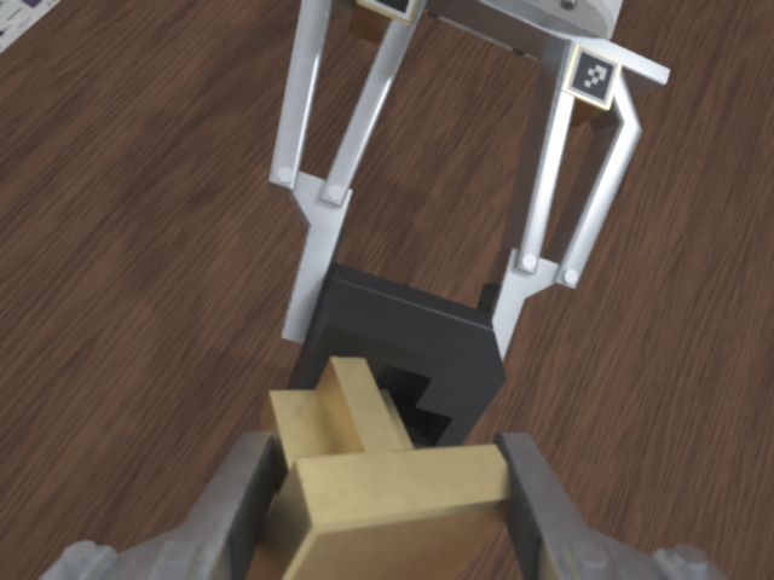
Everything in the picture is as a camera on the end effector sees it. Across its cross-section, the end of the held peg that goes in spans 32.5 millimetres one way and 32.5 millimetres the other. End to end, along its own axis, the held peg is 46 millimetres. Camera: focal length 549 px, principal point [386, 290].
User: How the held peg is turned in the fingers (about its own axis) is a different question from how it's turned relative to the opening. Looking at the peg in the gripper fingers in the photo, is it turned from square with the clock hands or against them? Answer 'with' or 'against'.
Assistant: with

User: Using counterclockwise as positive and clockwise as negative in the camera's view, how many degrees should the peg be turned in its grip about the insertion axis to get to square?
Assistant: +23°

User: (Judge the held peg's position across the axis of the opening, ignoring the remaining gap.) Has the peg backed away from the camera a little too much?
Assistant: No

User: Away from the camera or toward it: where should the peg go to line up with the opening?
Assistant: Away from it

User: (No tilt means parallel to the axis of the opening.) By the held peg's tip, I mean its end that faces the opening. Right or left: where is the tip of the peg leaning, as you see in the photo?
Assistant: left

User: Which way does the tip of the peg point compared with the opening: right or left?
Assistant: Left

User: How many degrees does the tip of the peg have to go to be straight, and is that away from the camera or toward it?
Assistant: 7°, away from the camera

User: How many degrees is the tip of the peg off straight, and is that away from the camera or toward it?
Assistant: 7°, toward the camera

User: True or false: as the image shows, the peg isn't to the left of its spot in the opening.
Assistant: False
